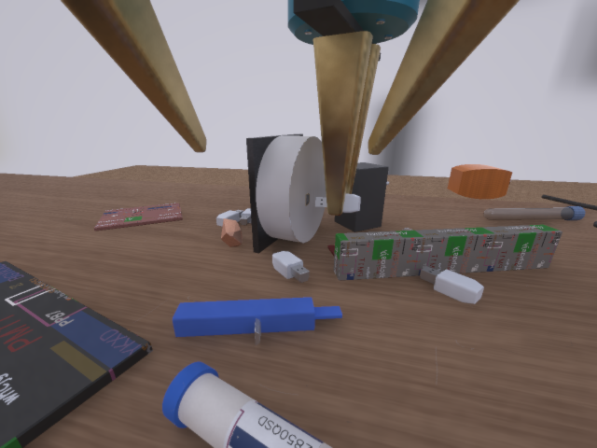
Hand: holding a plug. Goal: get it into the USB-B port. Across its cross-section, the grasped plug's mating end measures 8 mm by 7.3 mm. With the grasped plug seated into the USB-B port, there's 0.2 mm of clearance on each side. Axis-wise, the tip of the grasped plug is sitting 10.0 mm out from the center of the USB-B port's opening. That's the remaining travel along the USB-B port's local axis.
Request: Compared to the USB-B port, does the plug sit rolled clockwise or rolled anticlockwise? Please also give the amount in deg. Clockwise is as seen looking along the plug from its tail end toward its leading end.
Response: Unclear from this view: probably between 53.0° clockwise and 4.0° clockwise. I'd look again from closer, or from another side.

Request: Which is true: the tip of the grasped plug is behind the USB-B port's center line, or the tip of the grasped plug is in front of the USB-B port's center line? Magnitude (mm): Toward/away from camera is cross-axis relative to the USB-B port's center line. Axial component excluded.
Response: Unclear from this view: probably between 8 mm in front and 3 mm behind. A closer look or another angle would help.

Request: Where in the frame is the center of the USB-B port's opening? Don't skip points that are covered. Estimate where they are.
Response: x=307, y=199

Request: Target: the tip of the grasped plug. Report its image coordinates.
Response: x=316, y=201

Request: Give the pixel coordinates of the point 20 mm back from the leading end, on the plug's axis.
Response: x=339, y=202

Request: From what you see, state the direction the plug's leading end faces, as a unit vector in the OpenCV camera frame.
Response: [-0.92, -0.10, 0.39]

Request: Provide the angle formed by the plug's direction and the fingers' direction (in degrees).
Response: 86.9

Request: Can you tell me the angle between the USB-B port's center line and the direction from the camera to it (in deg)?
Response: 68.6

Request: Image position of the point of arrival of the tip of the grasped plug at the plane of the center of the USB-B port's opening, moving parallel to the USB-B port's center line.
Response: x=305, y=200

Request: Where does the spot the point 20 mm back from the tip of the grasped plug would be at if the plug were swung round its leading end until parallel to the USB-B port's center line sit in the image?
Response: x=339, y=204

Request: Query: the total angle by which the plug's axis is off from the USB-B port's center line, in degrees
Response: 3.6
